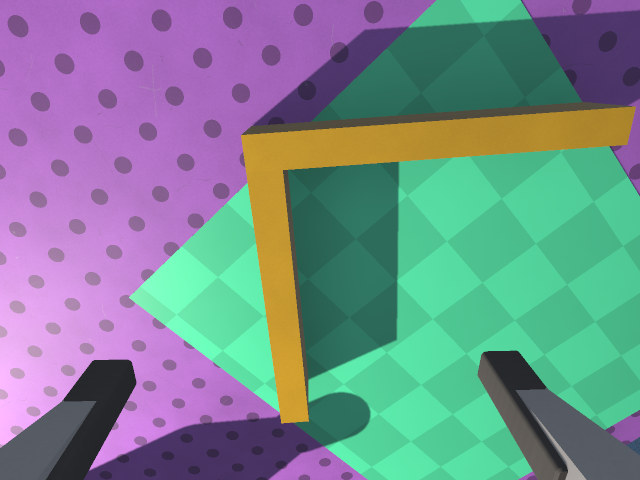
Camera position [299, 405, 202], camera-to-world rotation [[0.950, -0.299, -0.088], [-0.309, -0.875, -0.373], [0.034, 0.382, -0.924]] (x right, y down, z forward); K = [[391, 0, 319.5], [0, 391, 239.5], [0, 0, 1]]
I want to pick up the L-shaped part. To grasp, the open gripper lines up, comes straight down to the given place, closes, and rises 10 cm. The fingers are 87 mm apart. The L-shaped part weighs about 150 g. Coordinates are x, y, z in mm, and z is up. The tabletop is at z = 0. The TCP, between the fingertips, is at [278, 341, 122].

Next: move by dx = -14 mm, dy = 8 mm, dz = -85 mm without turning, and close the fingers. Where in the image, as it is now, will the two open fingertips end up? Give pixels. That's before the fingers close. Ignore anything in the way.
[175, 235] and [369, 232]

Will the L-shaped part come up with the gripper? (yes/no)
no

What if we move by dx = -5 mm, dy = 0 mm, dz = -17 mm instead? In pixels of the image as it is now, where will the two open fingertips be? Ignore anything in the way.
[143, 336] and [439, 330]

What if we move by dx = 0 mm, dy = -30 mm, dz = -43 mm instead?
[219, 352] and [445, 347]

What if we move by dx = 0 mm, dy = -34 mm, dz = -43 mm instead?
[223, 361] and [447, 356]

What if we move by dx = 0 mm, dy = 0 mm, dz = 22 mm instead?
[90, 449] and [522, 436]

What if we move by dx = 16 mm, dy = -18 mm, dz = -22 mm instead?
[236, 352] and [507, 346]

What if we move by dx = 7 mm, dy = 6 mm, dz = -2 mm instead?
[150, 342] and [497, 334]

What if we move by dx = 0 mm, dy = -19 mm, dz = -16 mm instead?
[187, 382] and [467, 375]
